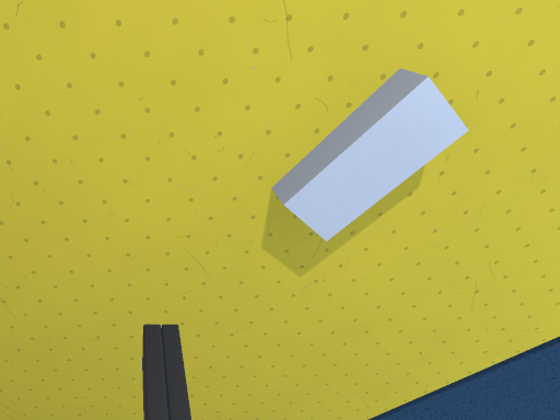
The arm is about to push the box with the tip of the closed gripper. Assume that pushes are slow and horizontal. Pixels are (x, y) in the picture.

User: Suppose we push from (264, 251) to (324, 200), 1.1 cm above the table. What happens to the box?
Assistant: It slides along with almost no turn.
